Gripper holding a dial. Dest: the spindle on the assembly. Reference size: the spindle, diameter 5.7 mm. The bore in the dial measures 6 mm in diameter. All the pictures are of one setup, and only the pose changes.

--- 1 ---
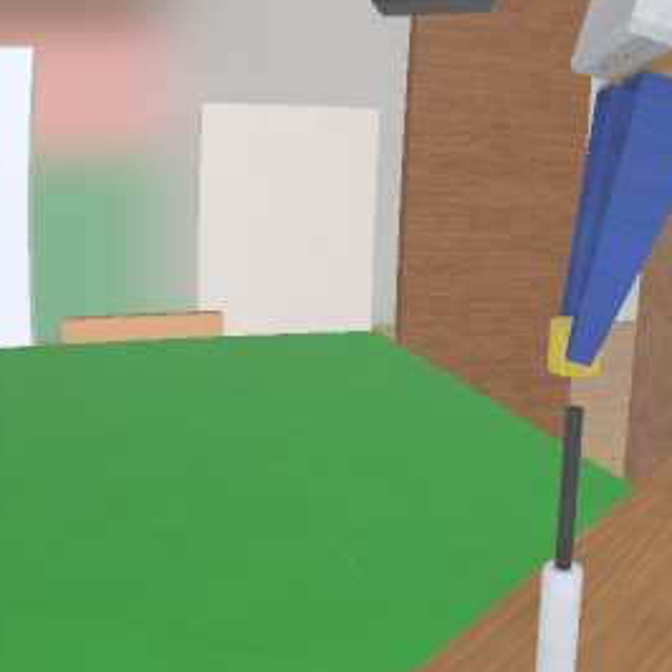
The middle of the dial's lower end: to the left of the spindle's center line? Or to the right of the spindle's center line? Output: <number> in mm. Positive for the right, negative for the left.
-1.2
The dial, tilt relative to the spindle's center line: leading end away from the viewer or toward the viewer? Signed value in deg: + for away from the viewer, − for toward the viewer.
4
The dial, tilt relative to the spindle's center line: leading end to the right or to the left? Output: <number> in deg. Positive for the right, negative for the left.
2
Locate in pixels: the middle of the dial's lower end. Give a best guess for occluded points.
x=574, y=370
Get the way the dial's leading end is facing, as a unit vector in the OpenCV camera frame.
[-0.03, 0.95, 0.32]

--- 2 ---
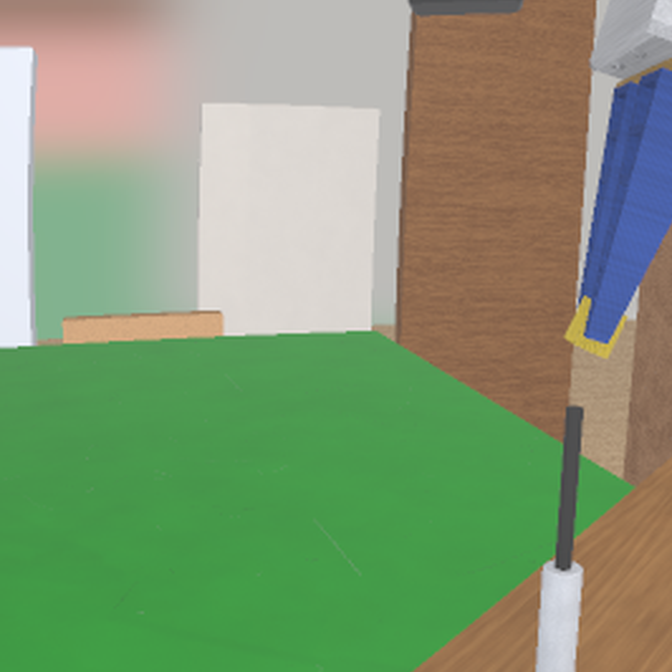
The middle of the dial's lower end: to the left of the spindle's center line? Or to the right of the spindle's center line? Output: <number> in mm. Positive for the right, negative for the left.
2.2
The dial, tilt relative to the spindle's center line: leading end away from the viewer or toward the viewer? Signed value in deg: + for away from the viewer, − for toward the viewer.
-5
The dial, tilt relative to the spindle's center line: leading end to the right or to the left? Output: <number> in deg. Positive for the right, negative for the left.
-21
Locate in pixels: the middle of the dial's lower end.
x=586, y=347
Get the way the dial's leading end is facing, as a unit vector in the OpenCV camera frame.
[-0.43, 0.89, 0.17]

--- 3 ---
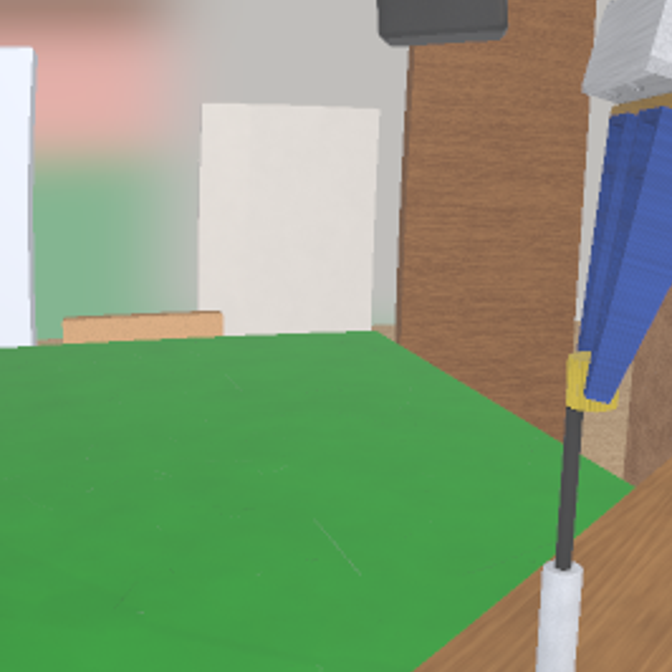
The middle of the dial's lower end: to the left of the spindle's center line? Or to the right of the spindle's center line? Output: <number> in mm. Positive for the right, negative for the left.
5.3
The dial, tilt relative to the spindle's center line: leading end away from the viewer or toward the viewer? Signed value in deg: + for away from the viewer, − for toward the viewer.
2
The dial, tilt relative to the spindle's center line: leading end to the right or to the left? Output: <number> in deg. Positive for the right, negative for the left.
1
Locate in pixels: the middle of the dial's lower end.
x=591, y=405
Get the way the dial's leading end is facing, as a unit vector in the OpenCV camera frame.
[-0.04, 0.96, 0.28]

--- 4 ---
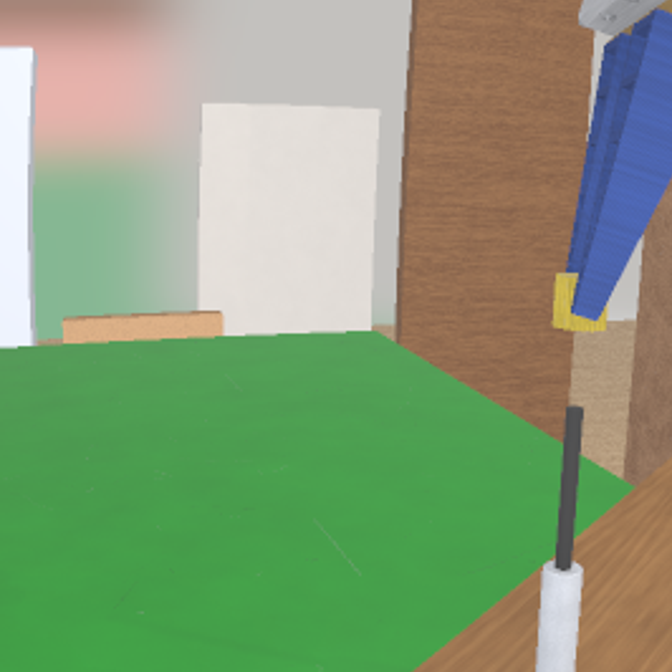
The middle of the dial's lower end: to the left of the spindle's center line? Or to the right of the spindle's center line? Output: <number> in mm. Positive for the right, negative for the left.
-0.5
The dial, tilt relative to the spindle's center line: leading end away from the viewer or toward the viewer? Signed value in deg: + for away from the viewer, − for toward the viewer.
0
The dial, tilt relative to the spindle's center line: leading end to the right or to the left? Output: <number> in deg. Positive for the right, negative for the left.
0
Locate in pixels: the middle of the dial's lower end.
x=579, y=326
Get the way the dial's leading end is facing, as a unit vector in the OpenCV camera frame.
[-0.06, 0.96, 0.26]

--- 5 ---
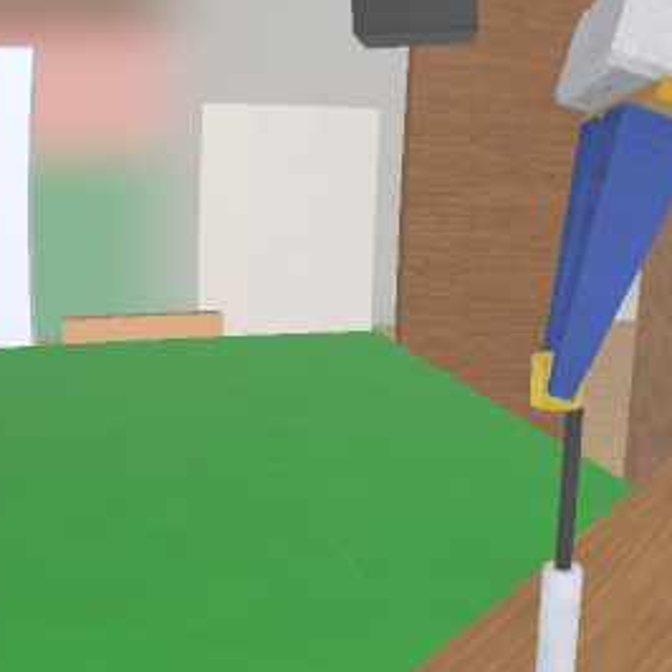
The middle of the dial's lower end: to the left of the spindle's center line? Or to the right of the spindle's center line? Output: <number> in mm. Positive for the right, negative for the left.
-6.1
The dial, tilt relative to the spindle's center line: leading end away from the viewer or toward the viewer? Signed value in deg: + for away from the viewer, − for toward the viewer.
-2
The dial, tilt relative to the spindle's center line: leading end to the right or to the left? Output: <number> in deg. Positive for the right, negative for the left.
0
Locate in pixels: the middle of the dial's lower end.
x=555, y=404
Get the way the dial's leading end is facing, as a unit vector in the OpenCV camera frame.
[-0.06, 0.97, 0.23]

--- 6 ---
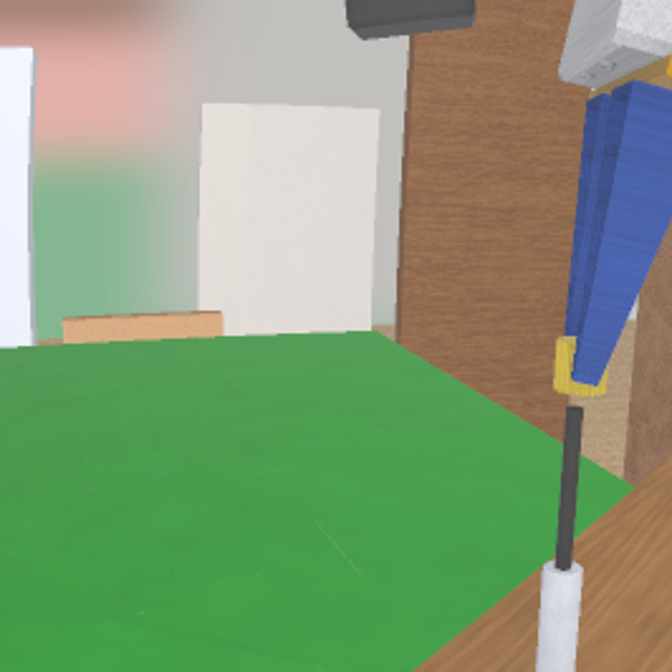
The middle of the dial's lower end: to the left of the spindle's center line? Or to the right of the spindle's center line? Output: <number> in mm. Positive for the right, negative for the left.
1.1
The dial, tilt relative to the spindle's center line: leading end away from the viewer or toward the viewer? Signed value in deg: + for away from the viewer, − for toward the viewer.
0
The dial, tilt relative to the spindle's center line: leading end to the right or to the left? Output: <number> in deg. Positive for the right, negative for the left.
0
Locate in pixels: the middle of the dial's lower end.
x=579, y=389
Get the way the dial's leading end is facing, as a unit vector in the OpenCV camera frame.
[-0.06, 0.96, 0.26]

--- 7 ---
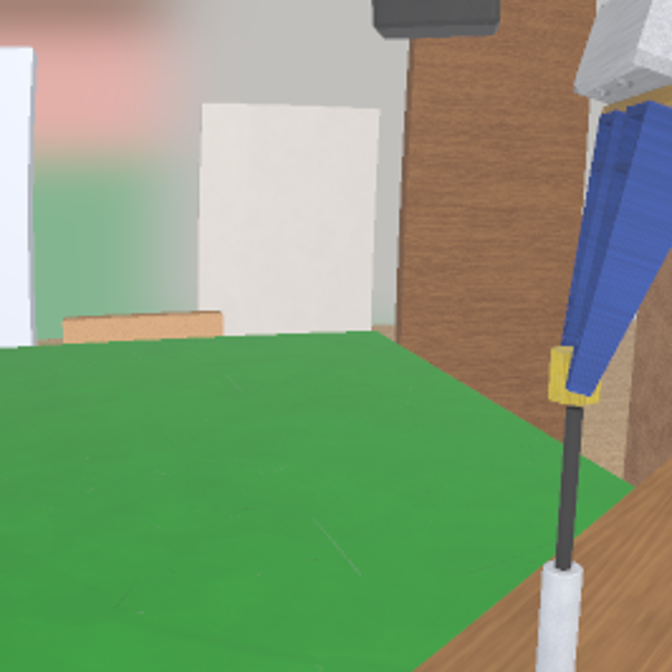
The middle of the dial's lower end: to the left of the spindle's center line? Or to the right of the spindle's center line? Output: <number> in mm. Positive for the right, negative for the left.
-0.5
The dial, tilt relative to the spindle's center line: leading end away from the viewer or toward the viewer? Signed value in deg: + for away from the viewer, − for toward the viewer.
-1
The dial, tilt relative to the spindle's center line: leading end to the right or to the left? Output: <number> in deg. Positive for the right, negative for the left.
0
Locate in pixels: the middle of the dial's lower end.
x=573, y=399
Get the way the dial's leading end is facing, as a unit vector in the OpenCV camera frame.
[-0.06, 0.97, 0.24]

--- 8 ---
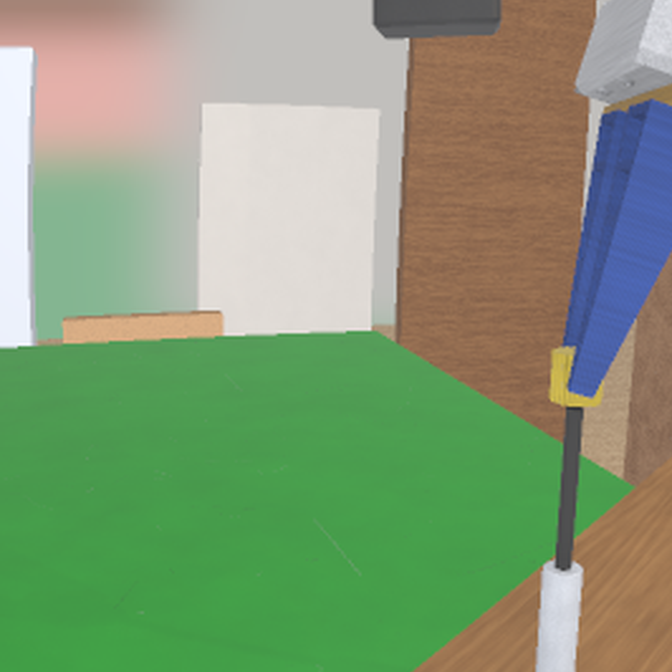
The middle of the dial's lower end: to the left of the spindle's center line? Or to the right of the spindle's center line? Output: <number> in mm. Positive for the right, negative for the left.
0.0
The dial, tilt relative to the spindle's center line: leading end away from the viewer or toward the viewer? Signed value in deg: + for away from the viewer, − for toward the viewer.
0
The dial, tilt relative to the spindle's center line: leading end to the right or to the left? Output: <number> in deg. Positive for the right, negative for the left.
0
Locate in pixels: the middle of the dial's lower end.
x=575, y=400
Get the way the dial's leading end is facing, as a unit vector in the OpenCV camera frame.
[-0.06, 0.96, 0.26]
